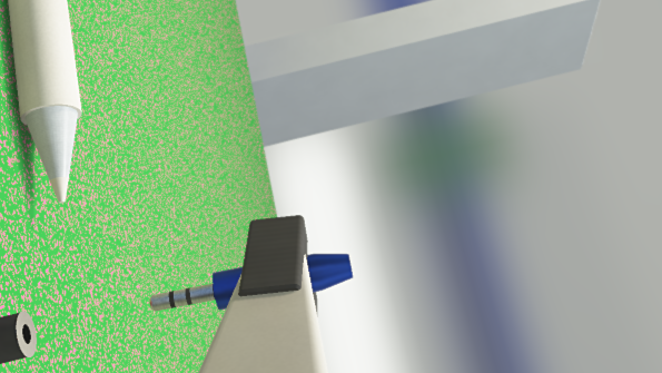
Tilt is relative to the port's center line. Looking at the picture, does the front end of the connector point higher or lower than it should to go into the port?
higher
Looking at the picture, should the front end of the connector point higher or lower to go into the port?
lower
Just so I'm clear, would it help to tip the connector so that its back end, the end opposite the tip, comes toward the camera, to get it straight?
Yes
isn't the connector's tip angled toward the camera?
yes
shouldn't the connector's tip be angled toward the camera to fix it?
no
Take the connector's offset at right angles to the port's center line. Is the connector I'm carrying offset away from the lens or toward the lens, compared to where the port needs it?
It's offset away from the lens.
